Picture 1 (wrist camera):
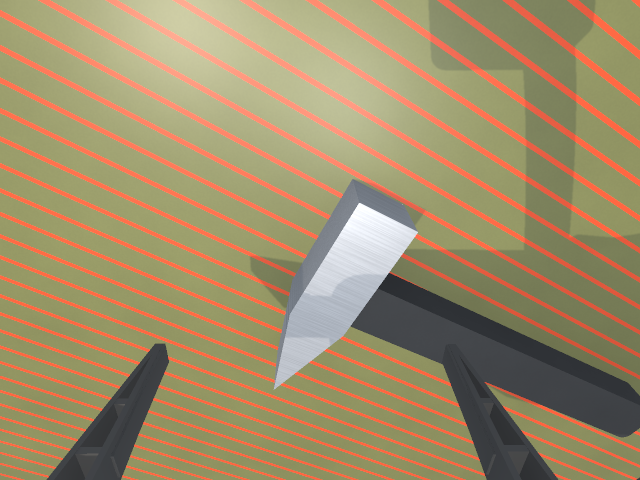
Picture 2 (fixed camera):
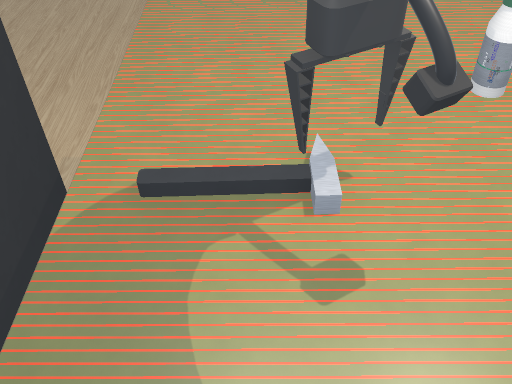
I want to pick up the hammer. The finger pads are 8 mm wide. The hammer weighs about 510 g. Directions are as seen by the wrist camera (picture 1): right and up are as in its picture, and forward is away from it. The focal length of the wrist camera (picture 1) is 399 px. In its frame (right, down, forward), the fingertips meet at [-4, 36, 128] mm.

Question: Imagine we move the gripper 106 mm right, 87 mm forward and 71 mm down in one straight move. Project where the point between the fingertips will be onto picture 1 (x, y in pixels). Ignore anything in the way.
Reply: [508, 438]

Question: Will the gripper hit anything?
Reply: No

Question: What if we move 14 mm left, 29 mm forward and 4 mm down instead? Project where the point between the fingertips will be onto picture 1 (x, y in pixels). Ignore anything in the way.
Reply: [272, 343]

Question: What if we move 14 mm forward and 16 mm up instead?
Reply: [309, 296]
